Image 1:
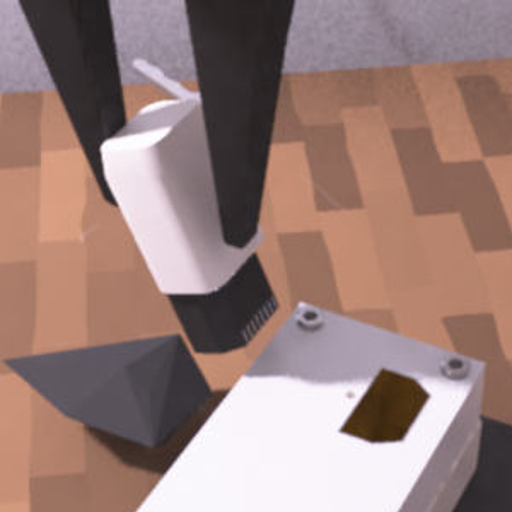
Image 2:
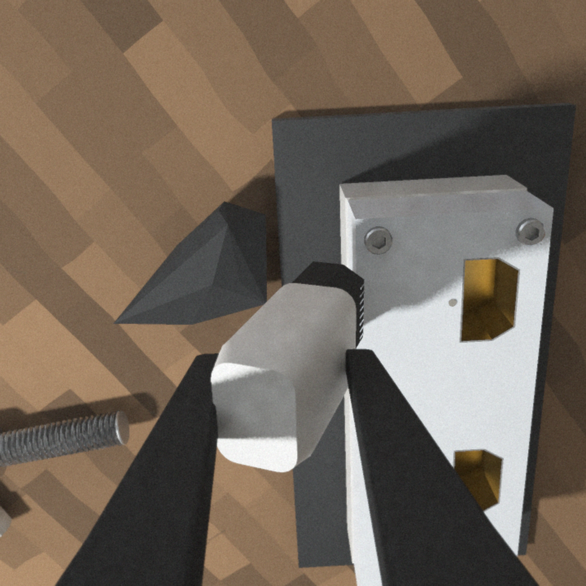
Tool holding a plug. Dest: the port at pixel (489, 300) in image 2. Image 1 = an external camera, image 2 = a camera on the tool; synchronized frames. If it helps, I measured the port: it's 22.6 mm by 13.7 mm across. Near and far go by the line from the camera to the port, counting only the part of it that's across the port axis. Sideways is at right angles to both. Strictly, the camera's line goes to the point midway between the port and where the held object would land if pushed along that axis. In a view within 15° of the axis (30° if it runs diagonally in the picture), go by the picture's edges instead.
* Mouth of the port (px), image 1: (388, 408)
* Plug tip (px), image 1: (241, 326)
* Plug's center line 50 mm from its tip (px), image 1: (155, 135)
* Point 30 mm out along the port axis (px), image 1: (393, 307)
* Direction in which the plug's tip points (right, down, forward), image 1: [0.32, 0.77, 0.55]
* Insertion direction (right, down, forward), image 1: [-0.01, 0.70, 0.71]
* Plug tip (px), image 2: (338, 305)
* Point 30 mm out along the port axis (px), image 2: (531, 354)
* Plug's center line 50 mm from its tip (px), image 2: (259, 410)
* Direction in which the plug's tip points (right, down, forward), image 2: [0.34, -0.37, 0.86]
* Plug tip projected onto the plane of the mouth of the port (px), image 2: (336, 295)
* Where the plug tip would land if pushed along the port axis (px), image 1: (242, 345)
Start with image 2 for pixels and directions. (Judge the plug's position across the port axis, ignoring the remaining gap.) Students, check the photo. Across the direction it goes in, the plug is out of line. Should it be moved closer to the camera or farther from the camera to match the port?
Farther
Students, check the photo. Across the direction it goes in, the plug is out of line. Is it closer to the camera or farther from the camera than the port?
Closer
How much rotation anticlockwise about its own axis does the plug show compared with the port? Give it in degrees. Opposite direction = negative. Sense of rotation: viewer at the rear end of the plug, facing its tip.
-2
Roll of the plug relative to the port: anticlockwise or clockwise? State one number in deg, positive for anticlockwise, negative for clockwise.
-2
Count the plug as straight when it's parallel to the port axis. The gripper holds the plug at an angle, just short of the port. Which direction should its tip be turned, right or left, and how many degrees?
Left, 19 degrees
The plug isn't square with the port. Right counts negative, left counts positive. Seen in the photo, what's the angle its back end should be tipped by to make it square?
-19°
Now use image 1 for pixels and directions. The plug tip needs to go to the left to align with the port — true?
No
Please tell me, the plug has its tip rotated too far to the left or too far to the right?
Too far to the right.
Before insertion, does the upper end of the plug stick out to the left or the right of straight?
left
